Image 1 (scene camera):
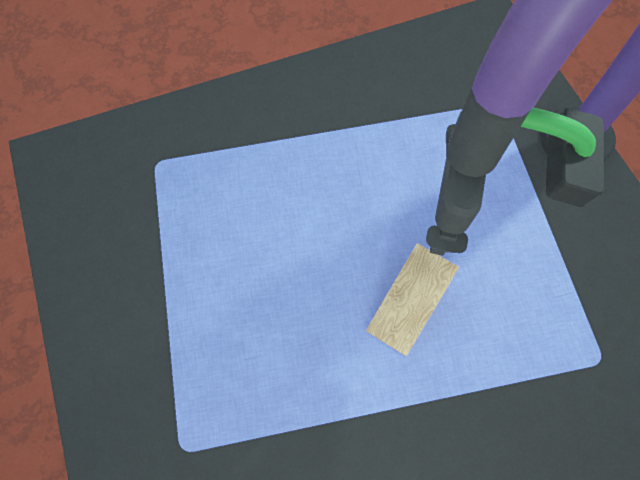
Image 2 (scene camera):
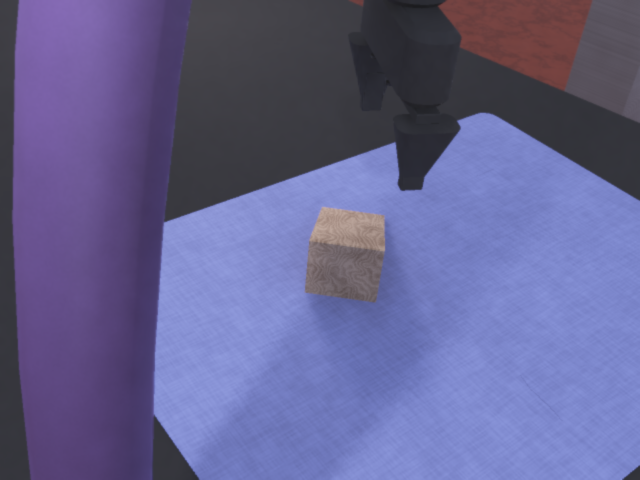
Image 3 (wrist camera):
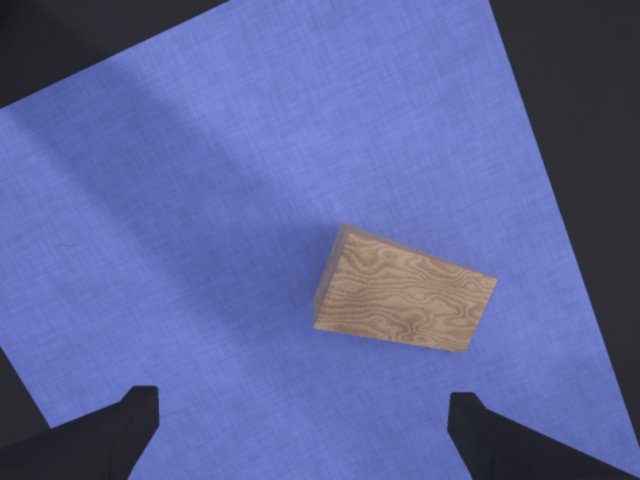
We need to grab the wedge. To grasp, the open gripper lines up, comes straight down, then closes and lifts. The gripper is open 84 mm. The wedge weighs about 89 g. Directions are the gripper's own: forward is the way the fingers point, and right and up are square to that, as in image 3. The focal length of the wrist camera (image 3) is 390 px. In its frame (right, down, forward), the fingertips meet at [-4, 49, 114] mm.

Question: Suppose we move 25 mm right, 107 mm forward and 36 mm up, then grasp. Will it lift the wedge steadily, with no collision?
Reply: No.
